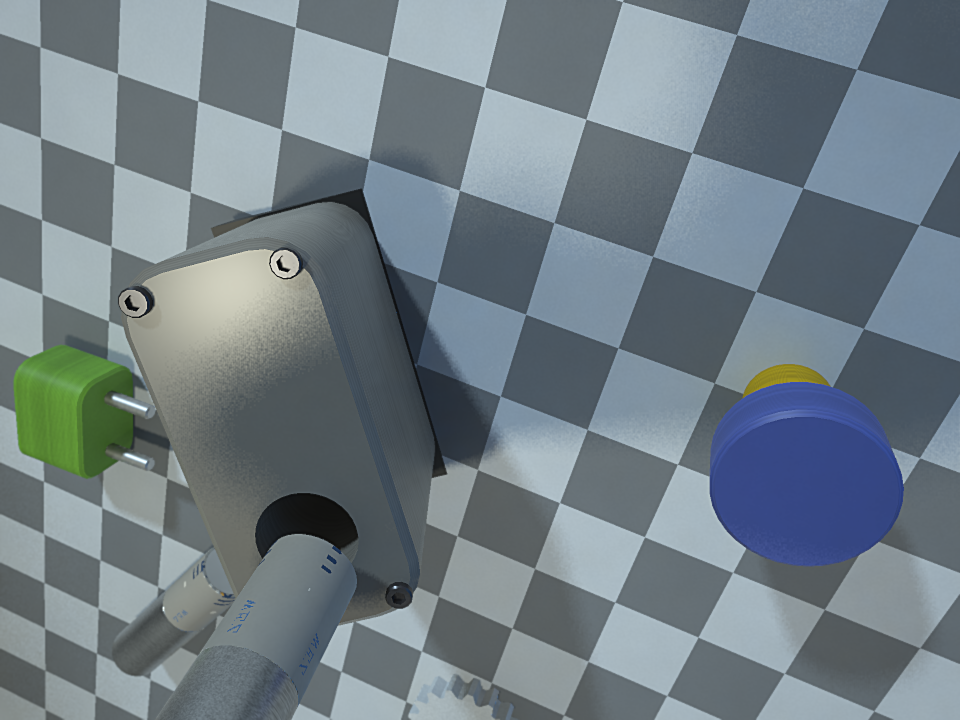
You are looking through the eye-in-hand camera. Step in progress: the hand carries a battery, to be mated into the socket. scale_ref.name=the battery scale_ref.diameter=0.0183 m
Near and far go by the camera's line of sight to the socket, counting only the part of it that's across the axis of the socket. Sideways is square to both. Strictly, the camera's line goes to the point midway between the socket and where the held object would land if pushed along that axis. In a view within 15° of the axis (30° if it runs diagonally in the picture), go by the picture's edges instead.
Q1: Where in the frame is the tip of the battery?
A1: (312, 569)

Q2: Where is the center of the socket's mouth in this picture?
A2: (306, 538)

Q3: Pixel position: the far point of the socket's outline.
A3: (291, 580)

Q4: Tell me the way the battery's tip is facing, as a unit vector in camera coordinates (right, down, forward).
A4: [0.21, -0.47, 0.86]

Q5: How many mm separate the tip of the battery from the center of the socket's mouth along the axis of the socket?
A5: 5.1 mm

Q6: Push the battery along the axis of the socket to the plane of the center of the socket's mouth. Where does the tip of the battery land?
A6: (318, 554)

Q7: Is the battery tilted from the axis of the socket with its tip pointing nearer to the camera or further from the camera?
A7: nearer

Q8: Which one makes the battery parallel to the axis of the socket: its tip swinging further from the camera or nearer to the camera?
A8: further

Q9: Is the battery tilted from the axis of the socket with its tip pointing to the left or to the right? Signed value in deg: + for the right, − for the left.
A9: 8

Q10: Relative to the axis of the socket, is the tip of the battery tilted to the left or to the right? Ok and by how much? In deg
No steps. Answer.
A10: 8° right

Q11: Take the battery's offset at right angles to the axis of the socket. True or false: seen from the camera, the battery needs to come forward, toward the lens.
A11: True

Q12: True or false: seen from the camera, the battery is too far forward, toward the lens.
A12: False

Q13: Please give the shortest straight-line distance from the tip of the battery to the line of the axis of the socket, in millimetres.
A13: 4.2
